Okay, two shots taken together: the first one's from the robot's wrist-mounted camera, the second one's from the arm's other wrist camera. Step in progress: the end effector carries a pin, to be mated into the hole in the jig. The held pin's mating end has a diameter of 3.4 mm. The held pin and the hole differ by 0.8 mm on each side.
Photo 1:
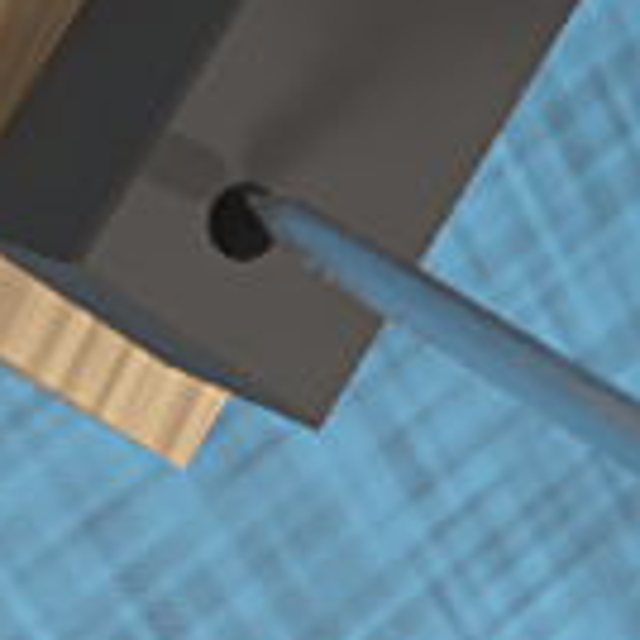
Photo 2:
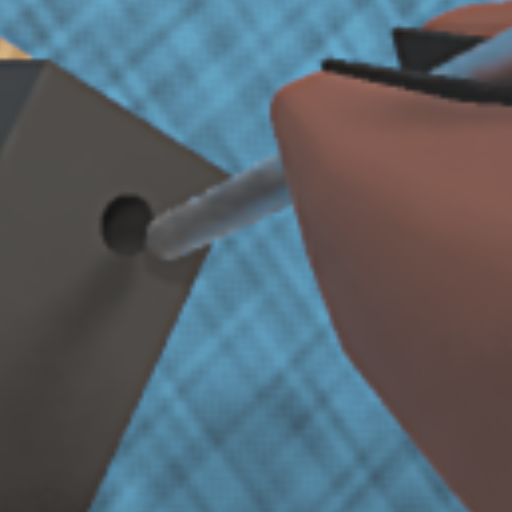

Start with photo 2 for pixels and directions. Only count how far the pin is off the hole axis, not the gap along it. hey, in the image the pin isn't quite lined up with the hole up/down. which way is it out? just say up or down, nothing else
down
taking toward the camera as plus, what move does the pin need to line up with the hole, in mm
+1.0 mm
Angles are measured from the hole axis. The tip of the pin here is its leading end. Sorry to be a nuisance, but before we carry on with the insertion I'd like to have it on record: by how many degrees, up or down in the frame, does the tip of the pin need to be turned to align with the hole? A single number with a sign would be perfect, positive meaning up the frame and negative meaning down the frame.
+12°
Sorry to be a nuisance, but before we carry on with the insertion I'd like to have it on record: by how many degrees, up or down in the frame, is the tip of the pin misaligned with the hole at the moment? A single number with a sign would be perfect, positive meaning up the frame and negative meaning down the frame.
-12°
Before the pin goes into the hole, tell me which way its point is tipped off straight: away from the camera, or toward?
Away
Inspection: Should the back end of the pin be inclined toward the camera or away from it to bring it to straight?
The back end should be inclined 16° away from the camera.
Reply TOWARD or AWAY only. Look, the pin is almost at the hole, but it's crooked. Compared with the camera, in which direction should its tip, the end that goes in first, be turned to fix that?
TOWARD
